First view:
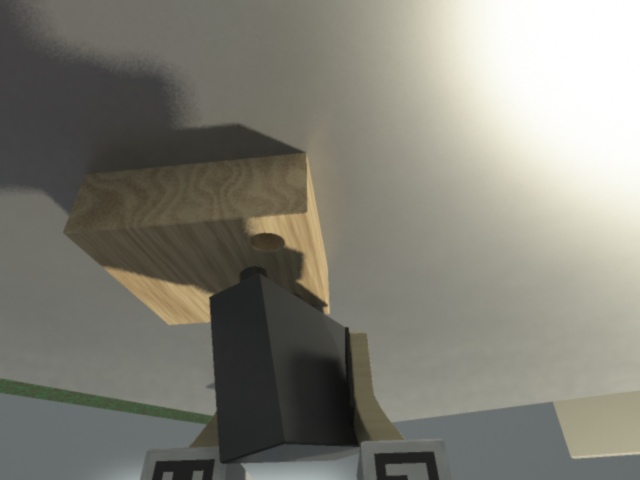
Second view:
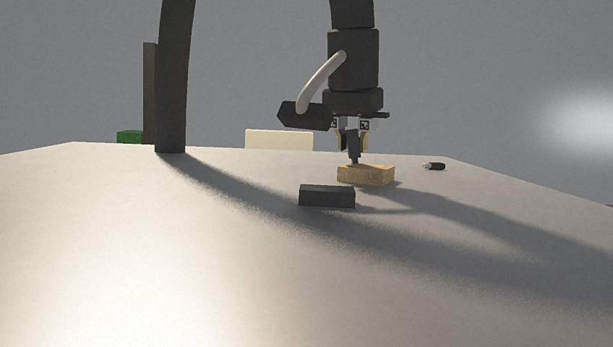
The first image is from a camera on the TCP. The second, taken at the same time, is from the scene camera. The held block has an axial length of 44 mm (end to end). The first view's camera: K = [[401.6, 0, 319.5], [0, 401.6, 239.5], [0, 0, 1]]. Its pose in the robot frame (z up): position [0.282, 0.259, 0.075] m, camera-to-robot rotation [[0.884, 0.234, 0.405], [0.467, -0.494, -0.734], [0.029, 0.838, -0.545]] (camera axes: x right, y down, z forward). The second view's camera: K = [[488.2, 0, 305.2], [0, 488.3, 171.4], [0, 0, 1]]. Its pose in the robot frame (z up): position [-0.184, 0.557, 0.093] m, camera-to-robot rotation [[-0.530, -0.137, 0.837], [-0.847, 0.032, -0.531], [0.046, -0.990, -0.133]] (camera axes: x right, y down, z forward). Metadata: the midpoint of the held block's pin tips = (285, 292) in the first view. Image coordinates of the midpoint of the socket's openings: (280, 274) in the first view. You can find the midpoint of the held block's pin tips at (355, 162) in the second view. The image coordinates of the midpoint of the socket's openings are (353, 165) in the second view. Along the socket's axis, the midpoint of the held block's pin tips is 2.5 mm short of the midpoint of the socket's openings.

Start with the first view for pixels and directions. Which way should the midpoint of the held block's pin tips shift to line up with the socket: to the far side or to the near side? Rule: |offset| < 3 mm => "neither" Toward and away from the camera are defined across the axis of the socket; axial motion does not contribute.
near side
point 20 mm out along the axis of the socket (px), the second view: (354, 150)
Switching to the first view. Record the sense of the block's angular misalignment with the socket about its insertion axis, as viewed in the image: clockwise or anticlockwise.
anticlockwise
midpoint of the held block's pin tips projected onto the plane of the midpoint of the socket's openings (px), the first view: (285, 285)
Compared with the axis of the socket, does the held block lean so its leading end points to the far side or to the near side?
far side
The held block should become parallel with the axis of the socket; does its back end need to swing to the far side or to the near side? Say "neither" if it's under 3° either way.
neither
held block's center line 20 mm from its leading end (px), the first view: (297, 356)
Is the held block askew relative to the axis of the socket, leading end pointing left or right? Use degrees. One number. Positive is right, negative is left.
-10
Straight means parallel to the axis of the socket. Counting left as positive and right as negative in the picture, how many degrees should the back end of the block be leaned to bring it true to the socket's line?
10°
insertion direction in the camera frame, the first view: [-0.03, -0.84, 0.55]
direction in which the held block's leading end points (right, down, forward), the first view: [-0.21, -0.81, 0.55]
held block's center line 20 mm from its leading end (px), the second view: (353, 147)
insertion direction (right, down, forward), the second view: [-0.05, 0.99, 0.13]
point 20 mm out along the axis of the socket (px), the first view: (278, 341)
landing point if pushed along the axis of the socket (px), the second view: (354, 164)
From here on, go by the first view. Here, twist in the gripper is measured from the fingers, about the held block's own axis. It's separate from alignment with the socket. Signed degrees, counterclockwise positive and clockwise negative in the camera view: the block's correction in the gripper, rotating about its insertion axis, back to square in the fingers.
-25°
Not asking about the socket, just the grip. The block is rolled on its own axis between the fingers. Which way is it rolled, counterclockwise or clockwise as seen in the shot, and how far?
Counterclockwise, 25°
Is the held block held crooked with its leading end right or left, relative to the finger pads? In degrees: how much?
11° left
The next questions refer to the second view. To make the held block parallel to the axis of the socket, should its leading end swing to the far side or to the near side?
far side
